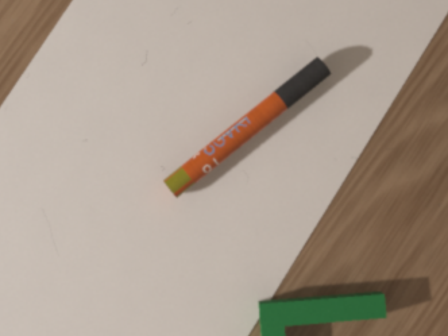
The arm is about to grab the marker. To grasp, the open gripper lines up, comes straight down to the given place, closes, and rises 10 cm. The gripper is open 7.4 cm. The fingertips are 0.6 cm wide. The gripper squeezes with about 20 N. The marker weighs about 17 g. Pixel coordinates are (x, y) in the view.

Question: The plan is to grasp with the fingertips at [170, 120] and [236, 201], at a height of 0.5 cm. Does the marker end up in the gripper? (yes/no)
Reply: yes
